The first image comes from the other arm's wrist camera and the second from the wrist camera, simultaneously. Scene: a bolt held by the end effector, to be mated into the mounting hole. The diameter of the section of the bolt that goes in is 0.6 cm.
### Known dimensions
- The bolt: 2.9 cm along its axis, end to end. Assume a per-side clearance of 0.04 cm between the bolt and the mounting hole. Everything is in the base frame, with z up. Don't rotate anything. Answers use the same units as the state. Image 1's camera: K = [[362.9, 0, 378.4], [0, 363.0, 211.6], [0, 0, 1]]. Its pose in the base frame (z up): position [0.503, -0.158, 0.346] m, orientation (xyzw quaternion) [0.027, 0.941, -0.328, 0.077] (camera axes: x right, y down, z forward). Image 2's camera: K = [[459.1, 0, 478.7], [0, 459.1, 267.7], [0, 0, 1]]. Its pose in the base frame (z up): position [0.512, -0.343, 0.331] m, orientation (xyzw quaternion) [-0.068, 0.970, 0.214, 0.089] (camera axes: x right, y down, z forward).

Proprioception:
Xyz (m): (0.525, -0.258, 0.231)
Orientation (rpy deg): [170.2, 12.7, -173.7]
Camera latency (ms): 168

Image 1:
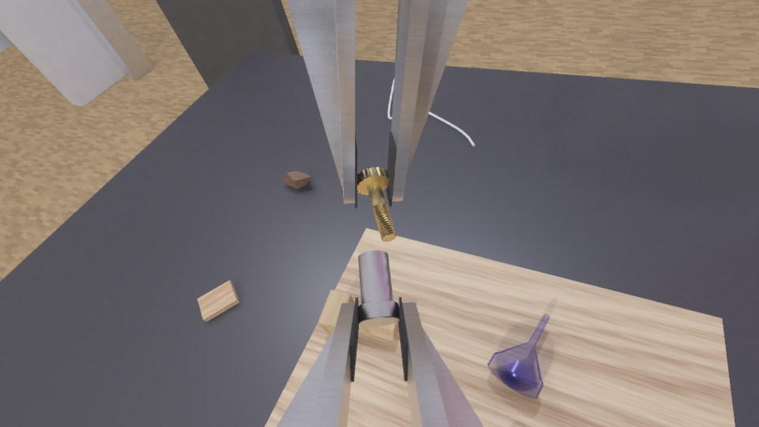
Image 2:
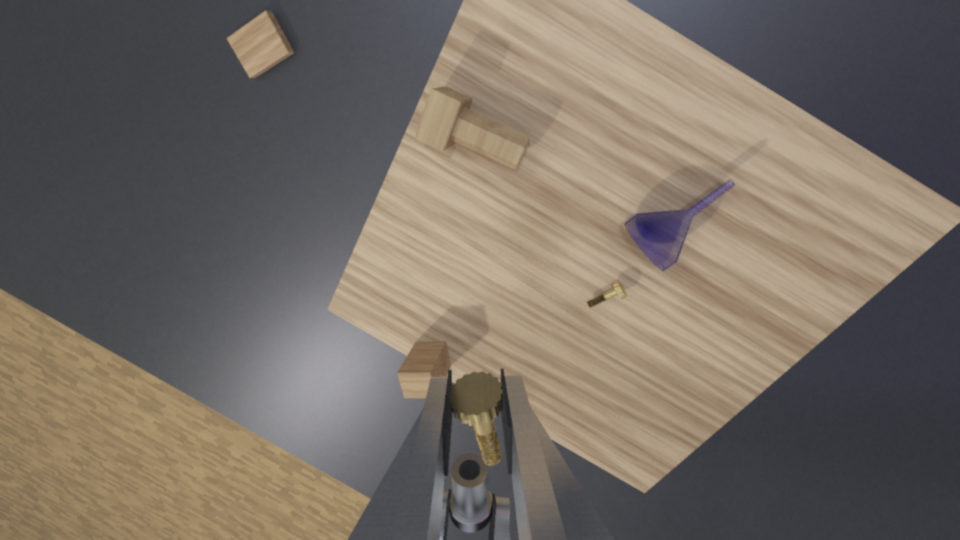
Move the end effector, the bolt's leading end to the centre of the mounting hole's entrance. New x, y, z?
(0.531, -0.251, 0.231)
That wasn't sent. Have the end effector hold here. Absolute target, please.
(0.525, -0.258, 0.231)
